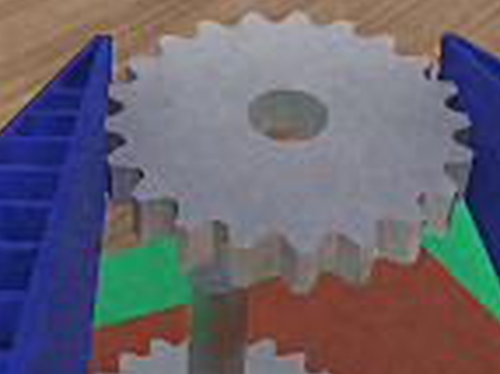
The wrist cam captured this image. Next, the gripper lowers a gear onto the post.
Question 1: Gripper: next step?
Swing the gear's top 7.8 degrees further from the camera, pivoting on its bottom. Move the gear 9.7 mm to the left. Then guide it straight on.
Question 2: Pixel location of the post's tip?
[218, 273]
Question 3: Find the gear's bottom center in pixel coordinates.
[285, 154]
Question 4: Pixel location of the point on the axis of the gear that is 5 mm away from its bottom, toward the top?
[287, 129]
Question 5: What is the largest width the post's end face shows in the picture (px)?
63 px
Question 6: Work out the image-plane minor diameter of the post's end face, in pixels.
40 px
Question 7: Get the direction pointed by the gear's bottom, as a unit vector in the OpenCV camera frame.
[0.01, 0.84, 0.55]
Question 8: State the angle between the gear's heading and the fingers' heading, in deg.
75.2 degrees
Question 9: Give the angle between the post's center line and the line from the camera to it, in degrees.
49.4 degrees
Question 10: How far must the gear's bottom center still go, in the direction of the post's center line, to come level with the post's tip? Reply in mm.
24.9 mm
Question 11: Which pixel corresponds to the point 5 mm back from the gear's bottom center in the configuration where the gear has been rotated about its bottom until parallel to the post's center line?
[286, 126]
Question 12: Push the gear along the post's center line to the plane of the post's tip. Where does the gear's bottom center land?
[276, 277]
